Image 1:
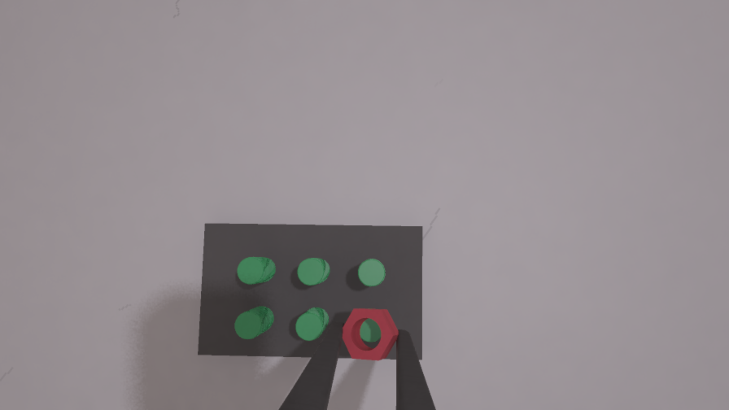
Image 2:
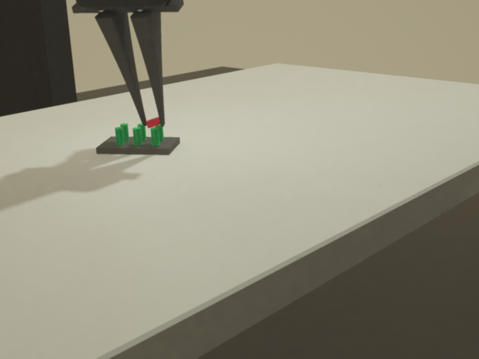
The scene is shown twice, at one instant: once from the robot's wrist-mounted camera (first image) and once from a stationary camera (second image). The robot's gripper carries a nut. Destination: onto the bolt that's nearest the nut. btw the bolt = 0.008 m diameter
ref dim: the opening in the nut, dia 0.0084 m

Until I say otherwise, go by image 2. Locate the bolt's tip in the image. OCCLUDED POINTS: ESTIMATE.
[154, 128]
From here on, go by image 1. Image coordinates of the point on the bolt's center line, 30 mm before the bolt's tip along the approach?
[368, 347]
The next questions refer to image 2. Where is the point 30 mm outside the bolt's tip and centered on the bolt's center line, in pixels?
[152, 96]
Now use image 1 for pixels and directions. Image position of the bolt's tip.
[370, 328]
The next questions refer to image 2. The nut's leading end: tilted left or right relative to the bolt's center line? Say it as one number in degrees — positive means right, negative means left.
16
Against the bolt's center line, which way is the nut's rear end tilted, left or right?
Left
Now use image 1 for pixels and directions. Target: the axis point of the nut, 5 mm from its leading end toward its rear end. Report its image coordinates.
[368, 333]
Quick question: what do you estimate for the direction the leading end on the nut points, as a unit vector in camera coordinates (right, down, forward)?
[0.33, 0.18, 0.92]
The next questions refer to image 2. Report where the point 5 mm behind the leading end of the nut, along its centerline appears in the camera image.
[153, 120]
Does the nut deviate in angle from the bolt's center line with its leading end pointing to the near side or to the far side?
Near side
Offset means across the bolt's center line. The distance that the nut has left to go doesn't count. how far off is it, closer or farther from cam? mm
closer, 1.1 mm
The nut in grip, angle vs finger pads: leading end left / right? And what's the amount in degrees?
Hard to tell from this view: somewhere between 3° left and 32° right. I'd look again from closer, or from another side.
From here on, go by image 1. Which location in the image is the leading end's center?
[374, 332]
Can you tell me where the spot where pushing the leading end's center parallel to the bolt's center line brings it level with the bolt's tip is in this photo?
[374, 331]
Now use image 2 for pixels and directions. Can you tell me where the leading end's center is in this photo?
[155, 125]
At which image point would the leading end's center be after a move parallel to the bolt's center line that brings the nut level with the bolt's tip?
[155, 128]
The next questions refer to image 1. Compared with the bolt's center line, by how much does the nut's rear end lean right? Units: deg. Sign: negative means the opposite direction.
-18
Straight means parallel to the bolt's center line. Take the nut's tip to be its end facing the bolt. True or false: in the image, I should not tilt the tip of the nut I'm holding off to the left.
False
